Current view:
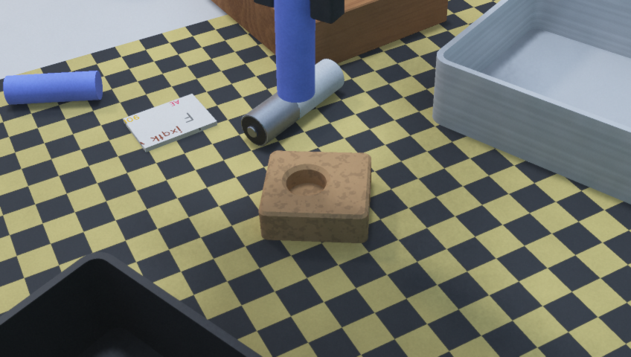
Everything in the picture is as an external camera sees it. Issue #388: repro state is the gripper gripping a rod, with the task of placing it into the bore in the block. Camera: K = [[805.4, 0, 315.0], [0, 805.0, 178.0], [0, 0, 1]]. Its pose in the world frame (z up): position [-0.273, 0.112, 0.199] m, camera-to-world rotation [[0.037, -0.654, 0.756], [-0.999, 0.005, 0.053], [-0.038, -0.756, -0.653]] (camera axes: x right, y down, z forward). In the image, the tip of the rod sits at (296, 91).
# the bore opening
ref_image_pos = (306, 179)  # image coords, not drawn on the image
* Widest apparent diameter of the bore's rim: 41 px
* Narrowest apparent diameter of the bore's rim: 27 px
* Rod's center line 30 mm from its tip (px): (294, 10)
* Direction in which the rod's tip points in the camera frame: [0.00, 0.76, 0.65]
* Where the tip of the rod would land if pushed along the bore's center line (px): (301, 173)

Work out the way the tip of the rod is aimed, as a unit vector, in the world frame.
[0.00, 0.04, -1.00]

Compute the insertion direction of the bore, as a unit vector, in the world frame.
[0.00, 0.00, -1.00]

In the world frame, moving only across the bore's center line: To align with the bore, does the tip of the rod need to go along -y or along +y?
-y

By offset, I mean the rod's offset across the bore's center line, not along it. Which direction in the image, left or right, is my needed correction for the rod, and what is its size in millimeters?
Right, 2 mm

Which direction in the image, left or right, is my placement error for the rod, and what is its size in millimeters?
Left, 2 mm

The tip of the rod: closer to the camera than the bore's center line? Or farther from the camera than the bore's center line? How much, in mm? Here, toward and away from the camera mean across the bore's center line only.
Farther, 3 mm

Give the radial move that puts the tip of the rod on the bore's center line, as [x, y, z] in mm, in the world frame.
[-3.2, -1.8, 0.0]

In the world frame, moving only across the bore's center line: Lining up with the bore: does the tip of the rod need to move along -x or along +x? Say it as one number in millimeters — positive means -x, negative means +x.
3

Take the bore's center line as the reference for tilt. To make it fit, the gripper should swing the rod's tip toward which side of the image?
Right

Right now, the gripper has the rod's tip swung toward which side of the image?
Left
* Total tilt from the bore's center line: 2°
